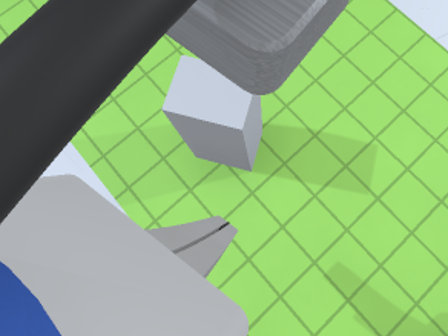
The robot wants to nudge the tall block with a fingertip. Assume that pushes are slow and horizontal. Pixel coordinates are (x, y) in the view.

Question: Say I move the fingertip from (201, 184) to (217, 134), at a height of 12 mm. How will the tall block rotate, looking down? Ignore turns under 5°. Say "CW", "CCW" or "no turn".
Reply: CW
